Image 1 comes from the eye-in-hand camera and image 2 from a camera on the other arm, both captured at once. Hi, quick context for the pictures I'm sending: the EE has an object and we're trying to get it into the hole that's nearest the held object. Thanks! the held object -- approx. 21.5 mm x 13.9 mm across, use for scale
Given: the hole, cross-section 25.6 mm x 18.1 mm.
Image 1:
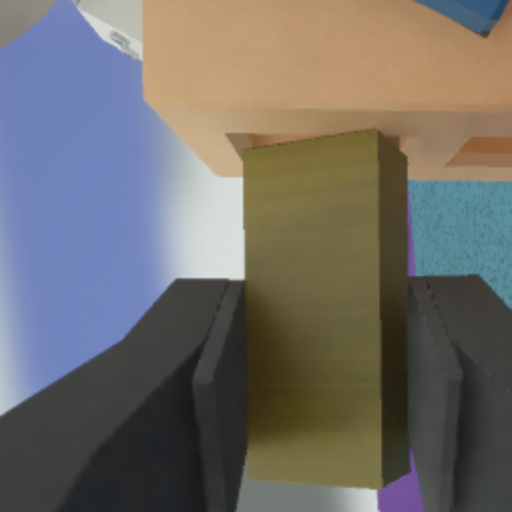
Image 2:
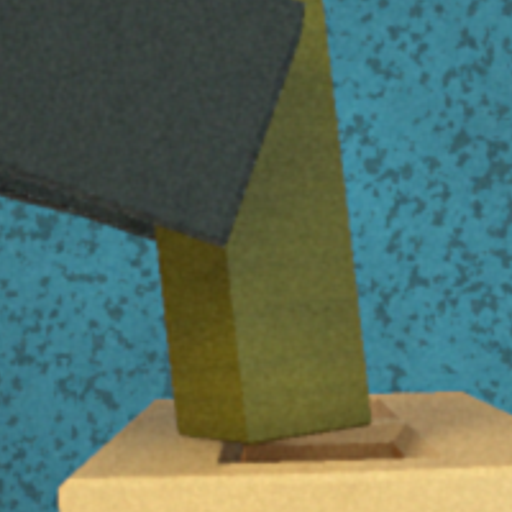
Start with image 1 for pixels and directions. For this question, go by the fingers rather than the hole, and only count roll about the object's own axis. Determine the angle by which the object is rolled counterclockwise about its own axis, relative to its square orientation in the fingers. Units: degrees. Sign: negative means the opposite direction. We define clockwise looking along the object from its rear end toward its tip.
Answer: 24
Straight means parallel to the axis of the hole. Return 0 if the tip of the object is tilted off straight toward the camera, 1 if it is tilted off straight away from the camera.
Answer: 1
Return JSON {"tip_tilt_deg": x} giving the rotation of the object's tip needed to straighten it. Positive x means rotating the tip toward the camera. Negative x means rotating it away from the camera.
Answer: {"tip_tilt_deg": 5}
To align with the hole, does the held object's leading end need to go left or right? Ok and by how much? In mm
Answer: 0.0 mm
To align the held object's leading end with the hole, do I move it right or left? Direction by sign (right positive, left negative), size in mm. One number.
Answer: 0.0
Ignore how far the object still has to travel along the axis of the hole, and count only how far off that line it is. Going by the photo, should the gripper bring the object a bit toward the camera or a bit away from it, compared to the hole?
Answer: A bit away from the camera, 5.8 mm.
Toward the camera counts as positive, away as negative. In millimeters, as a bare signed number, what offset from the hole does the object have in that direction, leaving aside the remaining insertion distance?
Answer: 5.8
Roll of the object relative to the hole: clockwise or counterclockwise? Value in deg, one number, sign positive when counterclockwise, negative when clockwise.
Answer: 24
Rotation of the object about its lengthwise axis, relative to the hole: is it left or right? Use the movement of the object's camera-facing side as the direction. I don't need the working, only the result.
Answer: Left
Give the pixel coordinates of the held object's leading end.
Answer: (326, 151)
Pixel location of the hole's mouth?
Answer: (326, 150)
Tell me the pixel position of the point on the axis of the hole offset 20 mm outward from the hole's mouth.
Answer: (324, 275)
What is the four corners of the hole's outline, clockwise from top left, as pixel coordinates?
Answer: (239, 136), (412, 139), (399, 163), (253, 160)
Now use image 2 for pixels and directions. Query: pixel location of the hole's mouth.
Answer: (323, 441)
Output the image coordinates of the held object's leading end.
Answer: (269, 431)
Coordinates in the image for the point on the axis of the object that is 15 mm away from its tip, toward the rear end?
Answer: (253, 295)
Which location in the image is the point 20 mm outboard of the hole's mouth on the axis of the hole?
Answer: (319, 258)
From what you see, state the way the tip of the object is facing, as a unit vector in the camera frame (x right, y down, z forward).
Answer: [0.11, 0.99, 0.01]
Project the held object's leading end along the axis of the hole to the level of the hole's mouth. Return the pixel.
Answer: (269, 443)
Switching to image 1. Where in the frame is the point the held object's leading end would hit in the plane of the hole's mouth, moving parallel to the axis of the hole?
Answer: (326, 142)
